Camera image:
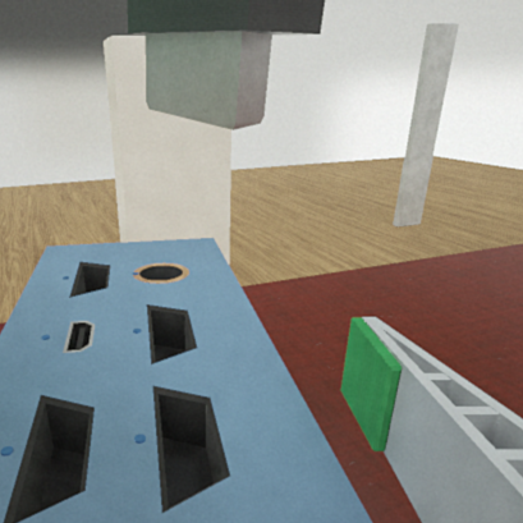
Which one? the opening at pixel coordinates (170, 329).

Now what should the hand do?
Tilt the held insert's rear end 2.8° left and 3.6° farther from the camera, pivoting on its lower end. Turn it 24.3° clockwise, as seen from its rear end. Move the held insert 8.4 mm left and 19.8 mm farther from the camera. Then guide it straight in.
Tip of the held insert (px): x=206, y=117
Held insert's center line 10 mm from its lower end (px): x=210, y=49
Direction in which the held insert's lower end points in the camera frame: [-0.03, 0.88, 0.48]
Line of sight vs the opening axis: 62.2°
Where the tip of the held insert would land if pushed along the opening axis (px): x=207, y=371
